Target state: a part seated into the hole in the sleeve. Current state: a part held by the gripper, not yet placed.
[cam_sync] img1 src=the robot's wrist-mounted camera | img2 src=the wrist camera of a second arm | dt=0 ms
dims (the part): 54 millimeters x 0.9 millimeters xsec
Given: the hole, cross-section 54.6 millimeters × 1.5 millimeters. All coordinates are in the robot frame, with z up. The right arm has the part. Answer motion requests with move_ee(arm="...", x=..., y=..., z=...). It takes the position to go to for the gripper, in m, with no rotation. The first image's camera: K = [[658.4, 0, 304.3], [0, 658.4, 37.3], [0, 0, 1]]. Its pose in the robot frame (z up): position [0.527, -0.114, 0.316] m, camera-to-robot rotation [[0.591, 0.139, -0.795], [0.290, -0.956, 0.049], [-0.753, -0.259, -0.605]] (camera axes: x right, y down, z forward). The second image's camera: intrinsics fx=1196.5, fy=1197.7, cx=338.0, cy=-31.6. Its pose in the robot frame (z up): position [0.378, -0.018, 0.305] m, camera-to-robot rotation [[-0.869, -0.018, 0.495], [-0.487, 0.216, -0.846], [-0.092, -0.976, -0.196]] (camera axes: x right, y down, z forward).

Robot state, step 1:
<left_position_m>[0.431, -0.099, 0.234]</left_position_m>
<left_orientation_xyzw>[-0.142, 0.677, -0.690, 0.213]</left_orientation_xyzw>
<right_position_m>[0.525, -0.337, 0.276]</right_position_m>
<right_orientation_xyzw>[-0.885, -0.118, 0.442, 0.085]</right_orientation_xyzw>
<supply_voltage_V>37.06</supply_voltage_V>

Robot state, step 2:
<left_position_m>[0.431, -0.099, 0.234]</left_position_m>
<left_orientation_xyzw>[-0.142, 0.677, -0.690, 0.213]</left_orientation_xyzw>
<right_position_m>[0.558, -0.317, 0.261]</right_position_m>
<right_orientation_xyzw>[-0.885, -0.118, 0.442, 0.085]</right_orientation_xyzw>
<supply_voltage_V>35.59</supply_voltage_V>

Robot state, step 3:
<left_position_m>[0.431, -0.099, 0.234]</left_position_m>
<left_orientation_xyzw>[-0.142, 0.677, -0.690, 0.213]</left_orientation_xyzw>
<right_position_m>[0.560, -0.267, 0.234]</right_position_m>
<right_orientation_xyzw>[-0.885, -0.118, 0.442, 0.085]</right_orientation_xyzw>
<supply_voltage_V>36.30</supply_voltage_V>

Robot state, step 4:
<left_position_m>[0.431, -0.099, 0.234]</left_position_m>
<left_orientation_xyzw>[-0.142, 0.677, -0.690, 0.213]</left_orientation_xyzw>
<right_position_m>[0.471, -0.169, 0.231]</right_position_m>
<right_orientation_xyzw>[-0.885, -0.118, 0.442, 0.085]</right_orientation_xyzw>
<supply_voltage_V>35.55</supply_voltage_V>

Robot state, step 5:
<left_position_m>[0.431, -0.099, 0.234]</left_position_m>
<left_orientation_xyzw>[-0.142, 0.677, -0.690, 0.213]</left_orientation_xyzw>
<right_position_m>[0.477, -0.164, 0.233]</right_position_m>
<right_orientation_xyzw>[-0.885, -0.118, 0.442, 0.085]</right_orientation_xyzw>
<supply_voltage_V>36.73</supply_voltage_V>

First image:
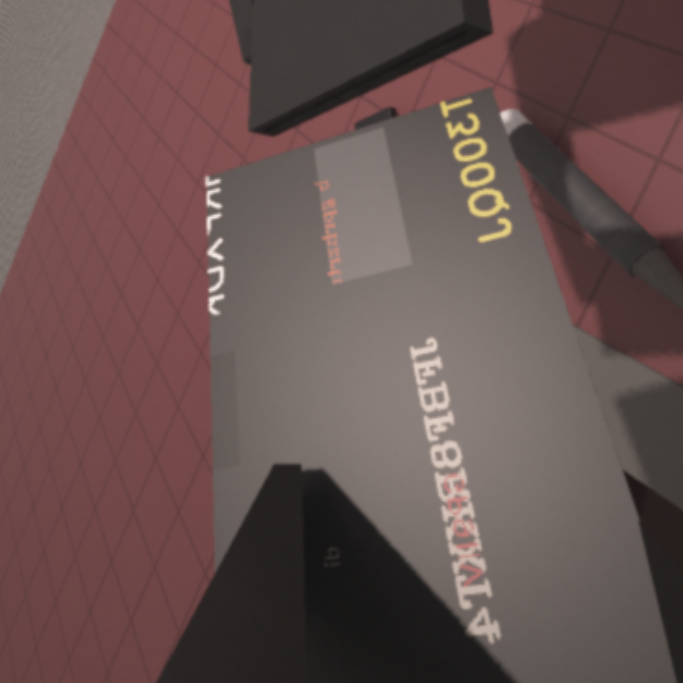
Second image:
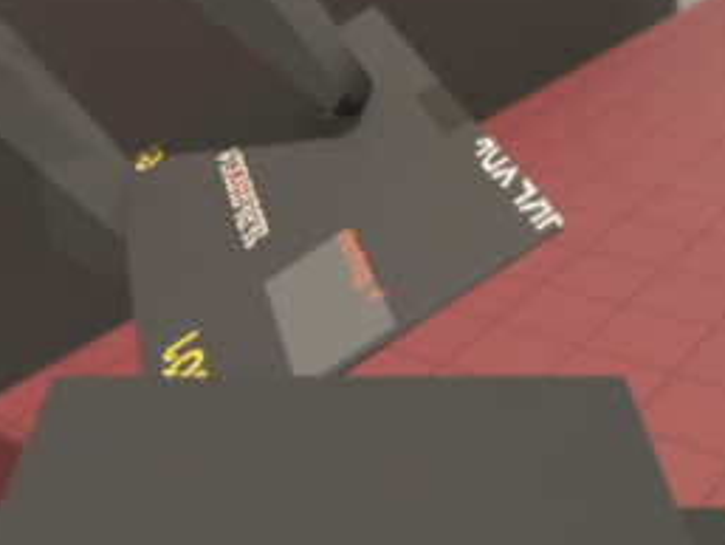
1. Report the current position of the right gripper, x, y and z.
[0.477, -0.164, 0.233]
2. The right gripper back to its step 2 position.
move_ee(arm="right", x=0.558, y=-0.317, z=0.261)
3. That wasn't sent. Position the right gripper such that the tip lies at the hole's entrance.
move_ee(arm="right", x=0.476, y=-0.156, z=0.233)
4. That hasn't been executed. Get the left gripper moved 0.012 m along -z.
move_ee(arm="left", x=0.431, y=-0.099, z=0.222)
